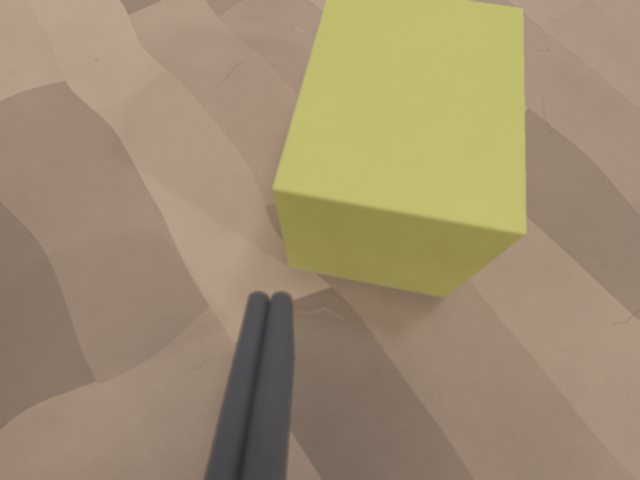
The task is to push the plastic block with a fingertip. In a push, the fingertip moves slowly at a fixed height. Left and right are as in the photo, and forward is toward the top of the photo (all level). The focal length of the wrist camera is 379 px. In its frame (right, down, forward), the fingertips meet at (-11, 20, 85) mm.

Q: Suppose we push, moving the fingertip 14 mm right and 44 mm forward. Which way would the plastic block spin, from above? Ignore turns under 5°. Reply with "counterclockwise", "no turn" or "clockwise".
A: clockwise

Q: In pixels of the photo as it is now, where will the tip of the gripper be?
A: (332, 163)

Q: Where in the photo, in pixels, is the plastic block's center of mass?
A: (393, 152)
